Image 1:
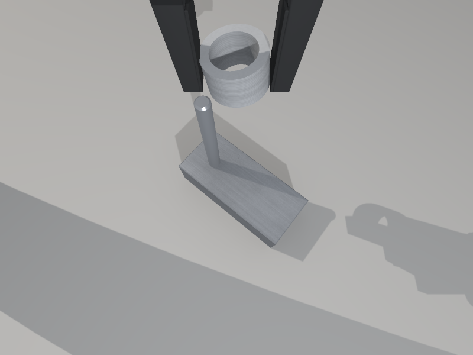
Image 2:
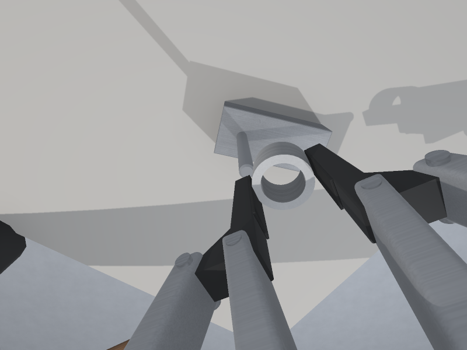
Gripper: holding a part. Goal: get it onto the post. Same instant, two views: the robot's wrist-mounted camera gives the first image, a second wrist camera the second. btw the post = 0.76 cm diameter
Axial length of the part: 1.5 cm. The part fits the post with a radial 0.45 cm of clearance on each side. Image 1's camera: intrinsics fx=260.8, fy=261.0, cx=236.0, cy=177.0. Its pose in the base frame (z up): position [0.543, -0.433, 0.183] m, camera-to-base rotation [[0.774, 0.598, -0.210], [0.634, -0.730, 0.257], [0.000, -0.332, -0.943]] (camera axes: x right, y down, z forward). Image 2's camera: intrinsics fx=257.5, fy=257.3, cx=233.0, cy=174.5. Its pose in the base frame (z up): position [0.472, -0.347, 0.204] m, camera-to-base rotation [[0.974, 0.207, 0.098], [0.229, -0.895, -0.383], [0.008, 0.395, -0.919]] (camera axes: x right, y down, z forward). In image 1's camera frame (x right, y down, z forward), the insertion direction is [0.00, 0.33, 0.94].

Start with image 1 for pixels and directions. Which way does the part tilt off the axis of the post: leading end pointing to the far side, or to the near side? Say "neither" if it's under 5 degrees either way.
neither

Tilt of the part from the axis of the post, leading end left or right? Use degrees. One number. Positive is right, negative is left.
7

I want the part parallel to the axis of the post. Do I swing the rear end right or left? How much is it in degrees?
7 degrees right

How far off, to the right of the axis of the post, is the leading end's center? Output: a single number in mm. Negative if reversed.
15.2

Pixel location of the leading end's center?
(238, 82)

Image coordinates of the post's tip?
(202, 101)

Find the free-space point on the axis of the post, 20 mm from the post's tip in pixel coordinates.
(194, 66)

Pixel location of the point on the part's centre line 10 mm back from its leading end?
(235, 61)

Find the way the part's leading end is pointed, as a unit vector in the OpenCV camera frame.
[0.12, 0.34, 0.93]

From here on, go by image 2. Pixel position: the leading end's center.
(280, 167)

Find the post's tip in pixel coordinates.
(246, 172)

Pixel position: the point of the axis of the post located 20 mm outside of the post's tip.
(249, 191)

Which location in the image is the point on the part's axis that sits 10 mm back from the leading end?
(282, 177)

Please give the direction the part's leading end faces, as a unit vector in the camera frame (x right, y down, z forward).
[0.11, -0.43, 0.90]

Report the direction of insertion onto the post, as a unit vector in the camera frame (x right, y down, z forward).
[-0.01, -0.39, 0.92]

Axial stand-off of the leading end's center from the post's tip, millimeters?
11.8 mm

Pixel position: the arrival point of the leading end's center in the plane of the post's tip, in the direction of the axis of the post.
(276, 158)

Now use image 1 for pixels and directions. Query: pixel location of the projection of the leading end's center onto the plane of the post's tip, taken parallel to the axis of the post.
(238, 101)
